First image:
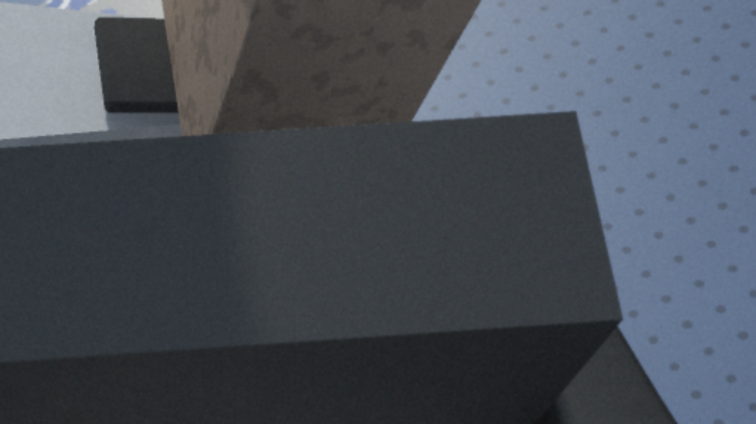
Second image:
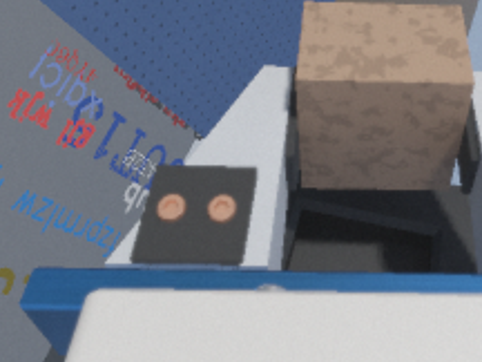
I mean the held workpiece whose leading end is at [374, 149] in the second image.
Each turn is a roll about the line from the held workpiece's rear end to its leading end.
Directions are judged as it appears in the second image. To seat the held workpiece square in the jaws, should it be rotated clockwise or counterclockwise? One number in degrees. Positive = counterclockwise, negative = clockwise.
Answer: 0.0

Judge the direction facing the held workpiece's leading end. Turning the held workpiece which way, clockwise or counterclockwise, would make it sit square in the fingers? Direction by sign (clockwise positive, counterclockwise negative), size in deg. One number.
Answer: 0.0
